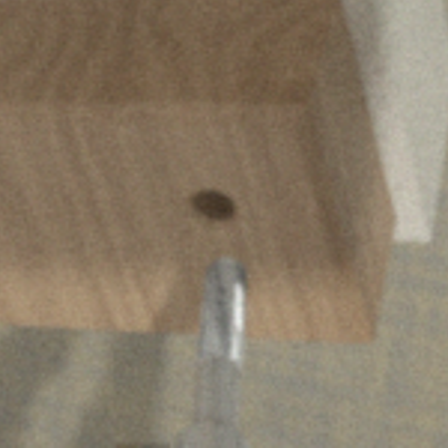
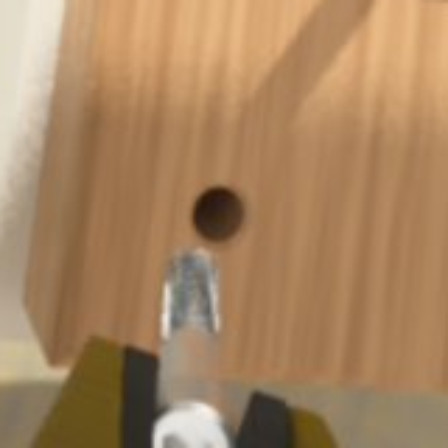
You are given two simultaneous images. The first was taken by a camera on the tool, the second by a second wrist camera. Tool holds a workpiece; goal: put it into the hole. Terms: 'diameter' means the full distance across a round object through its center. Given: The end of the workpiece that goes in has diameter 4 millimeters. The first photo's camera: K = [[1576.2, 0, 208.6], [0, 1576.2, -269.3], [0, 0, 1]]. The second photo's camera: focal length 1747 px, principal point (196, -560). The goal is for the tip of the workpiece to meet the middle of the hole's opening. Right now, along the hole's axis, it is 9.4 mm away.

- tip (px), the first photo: (227, 274)
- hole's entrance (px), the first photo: (213, 209)
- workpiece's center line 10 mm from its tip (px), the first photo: (220, 351)
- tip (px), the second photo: (192, 272)
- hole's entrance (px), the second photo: (219, 216)
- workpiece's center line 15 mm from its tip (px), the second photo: (188, 372)
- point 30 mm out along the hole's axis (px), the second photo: (330, 340)
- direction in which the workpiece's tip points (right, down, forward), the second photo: [0.01, 0.02, 1.00]
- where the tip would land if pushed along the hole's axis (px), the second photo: (166, 237)
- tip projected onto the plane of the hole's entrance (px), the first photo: (249, 196)

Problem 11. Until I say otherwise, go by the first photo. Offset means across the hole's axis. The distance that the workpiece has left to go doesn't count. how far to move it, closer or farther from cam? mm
farther, 3.6 mm

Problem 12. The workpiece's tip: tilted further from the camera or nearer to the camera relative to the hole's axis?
further

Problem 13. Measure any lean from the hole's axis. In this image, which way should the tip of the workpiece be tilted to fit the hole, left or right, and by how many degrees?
Right, 7 degrees
